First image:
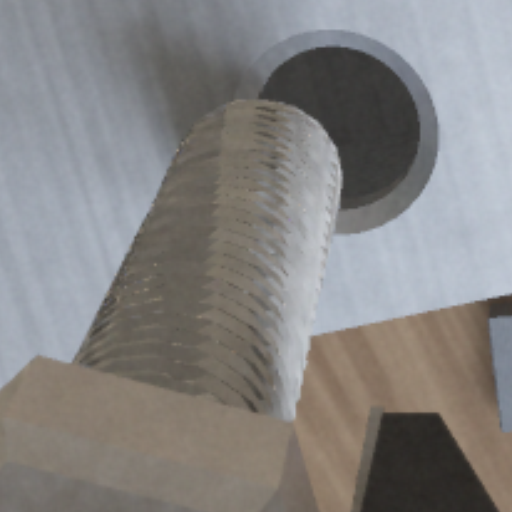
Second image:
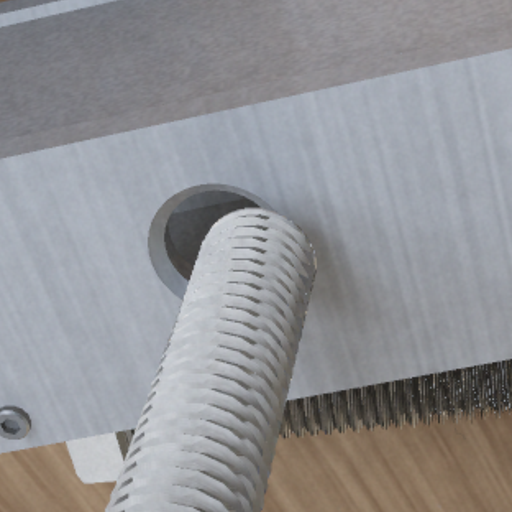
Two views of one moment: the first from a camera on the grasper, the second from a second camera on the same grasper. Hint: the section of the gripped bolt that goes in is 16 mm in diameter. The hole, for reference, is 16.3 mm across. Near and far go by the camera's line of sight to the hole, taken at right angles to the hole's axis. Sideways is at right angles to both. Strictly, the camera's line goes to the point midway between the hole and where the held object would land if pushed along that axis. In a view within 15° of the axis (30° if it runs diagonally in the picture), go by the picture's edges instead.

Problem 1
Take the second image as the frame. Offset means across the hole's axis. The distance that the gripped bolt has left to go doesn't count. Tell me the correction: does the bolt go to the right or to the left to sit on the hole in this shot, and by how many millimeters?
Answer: To the left, 5.4 millimeters
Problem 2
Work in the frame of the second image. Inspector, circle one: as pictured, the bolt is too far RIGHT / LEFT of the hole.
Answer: Right
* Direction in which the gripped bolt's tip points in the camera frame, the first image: [-0.05, -0.37, 0.93]
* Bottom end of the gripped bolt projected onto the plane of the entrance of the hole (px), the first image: (270, 159)
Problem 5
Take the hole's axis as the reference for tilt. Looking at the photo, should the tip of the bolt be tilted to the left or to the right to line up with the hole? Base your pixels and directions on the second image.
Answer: To the left.
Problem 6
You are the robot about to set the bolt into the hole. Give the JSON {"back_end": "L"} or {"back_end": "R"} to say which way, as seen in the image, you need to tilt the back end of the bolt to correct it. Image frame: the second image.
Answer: {"back_end": "R"}
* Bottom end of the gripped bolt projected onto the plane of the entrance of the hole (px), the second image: (264, 234)
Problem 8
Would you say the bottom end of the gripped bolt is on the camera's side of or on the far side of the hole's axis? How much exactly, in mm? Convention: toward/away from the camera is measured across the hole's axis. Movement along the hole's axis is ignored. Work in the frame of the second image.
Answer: Camera's side, 4.1 mm
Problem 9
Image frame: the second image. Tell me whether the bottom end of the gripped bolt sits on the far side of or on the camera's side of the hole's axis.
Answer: Camera's side
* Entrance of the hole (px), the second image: (220, 250)
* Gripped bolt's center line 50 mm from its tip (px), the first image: (194, 362)
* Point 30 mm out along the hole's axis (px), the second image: (193, 370)
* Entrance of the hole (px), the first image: (334, 134)
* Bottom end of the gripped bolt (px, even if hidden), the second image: (259, 258)
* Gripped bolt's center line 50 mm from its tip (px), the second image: (193, 484)
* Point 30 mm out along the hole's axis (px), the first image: (291, 220)
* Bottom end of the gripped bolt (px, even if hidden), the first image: (259, 177)
